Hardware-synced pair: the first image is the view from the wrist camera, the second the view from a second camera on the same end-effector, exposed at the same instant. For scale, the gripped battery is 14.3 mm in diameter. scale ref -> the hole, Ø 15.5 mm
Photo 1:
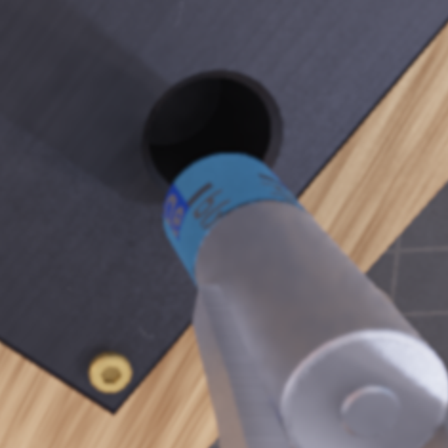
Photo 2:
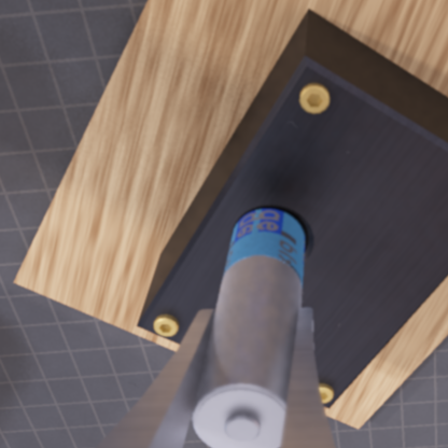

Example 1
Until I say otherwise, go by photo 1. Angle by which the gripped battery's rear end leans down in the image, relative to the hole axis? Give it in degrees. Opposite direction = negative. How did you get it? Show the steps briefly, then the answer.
Tip at [222, 209]
50 mm back along its center line: [366, 406]
If it were straight, that would be at [369, 383]
The difference has a component of 23.3 px down in the image
At about 10.63 px/mm, that's 23.3 / 10.63 = 2.2 mm
Its rear end leans asin(2.2 / 50) = 3° that way, so its tip points up in the image
Answer: 3
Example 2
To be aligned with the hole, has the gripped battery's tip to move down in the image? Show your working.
Tip at [222, 209], hole at [212, 139]
Gap along the axis ≈ 9.1 mm
Pushed straight in, it lands at [204, 187]
Its miss has a component of 48.8 px down in the image
Scale that way ≈ 7.67 px/mm
Offset = 48.8 / 7.67 = 6.4 mm
Answer: no
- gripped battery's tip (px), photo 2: [269, 239]
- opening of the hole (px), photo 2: [272, 240]
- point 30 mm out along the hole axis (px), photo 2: [262, 333]
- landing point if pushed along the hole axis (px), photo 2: [271, 215]
